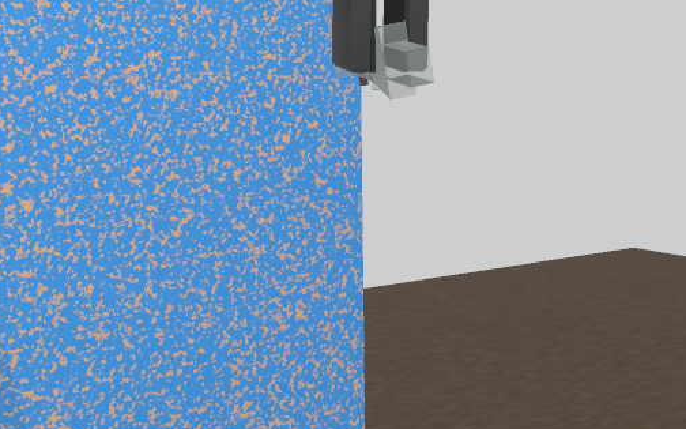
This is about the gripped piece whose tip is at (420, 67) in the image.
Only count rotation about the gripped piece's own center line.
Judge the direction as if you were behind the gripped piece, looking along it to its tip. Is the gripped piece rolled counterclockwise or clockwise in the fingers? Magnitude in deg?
clockwise, 10°

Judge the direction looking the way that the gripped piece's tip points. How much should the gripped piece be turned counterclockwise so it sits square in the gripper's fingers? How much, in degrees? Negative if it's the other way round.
10

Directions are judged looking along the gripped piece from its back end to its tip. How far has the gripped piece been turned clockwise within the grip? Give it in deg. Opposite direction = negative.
10

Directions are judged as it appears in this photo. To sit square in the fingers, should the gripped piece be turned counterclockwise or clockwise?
clockwise
